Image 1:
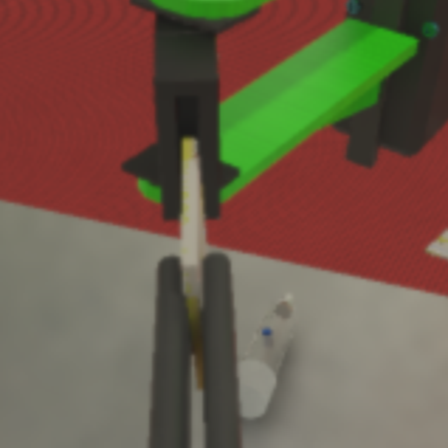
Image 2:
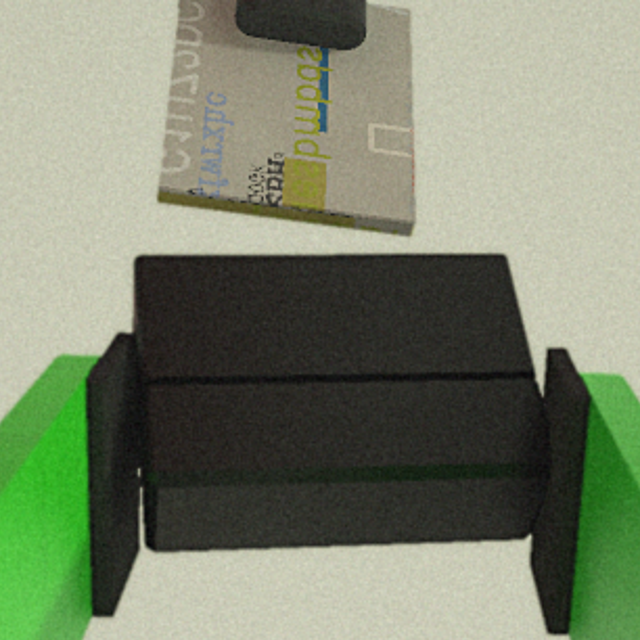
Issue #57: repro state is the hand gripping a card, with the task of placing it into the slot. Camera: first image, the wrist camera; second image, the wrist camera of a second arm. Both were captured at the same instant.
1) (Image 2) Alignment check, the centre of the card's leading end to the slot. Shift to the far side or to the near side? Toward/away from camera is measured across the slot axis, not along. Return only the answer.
Far side
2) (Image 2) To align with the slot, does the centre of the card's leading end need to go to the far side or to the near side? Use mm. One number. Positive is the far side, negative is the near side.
1.3
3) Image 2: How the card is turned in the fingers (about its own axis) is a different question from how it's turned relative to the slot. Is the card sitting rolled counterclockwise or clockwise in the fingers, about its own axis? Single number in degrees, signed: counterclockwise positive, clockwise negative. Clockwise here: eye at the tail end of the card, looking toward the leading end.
0
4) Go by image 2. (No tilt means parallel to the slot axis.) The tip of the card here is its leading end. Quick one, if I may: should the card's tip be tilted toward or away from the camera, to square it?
Away
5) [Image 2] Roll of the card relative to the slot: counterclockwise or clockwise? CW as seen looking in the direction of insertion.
Counterclockwise
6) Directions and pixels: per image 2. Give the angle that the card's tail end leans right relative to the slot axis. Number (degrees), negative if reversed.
7
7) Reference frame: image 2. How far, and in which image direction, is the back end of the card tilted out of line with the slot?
7° to the right
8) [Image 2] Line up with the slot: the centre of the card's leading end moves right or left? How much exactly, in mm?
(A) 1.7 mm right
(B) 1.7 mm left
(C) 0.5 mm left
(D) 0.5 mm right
A
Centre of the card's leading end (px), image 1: [195, 198]
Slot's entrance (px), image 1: [189, 155]
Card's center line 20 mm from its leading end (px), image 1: [196, 274]
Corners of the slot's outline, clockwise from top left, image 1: [176, 98], [197, 97], [201, 207], [182, 207]
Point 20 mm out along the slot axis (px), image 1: [191, 236]
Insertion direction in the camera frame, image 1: [-0.07, -0.62, 0.78]
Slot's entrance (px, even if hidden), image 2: [317, 293]
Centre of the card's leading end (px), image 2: [286, 213]
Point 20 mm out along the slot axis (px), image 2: [294, 139]
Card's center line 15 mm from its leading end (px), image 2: [291, 106]
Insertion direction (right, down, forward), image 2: [0.11, 0.82, -0.55]
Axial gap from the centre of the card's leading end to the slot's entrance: 9.1 mm
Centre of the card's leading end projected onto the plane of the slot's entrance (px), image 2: [297, 287]
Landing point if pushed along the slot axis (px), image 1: [194, 163]
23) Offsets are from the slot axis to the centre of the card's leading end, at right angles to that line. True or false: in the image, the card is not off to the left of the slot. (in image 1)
True
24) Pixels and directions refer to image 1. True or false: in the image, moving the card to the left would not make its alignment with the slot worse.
True
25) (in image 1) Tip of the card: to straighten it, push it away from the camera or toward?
Toward
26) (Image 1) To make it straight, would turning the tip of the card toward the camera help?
Yes
